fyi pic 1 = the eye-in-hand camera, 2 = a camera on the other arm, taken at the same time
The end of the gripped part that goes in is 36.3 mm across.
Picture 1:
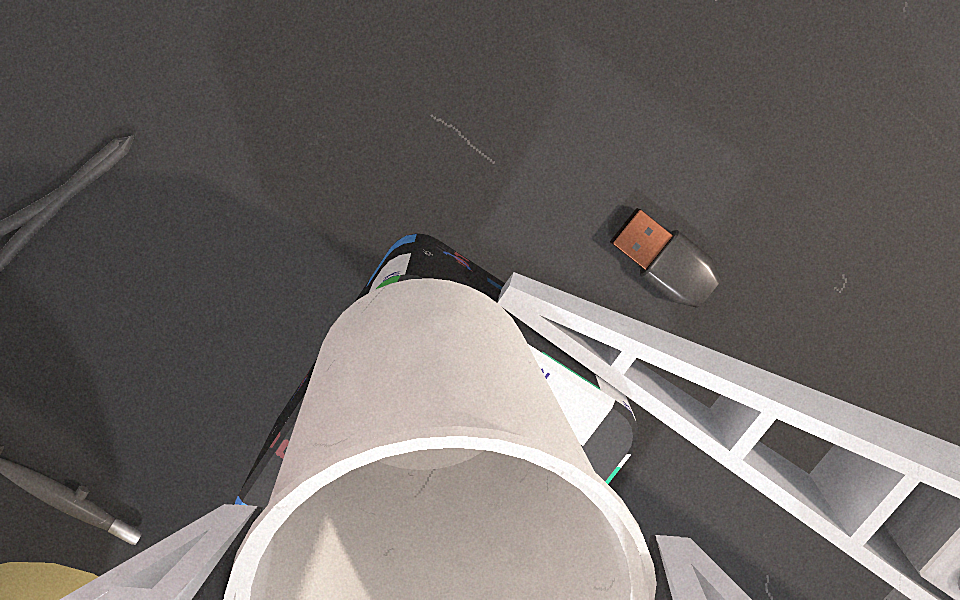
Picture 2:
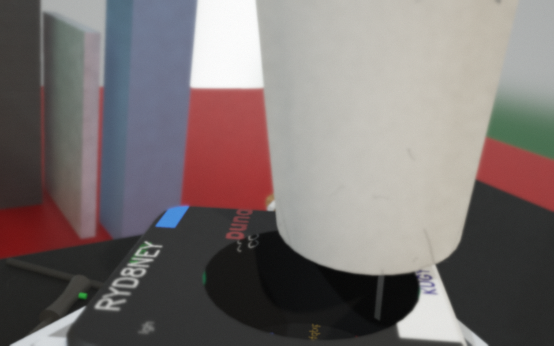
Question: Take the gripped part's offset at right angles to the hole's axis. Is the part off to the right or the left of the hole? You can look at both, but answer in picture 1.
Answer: It's off to the left.

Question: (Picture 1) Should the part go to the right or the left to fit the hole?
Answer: It should go to the right.

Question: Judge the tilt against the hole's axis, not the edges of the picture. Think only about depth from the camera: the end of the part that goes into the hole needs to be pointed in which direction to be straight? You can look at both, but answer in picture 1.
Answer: Away from the camera

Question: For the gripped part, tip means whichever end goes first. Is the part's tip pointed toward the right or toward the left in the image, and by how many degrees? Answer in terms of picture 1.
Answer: Toward the left, 5.4°

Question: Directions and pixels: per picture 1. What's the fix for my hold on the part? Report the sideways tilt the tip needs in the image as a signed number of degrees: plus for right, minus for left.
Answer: 5.4°

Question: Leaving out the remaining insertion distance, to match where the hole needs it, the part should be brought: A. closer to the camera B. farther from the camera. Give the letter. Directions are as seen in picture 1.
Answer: B
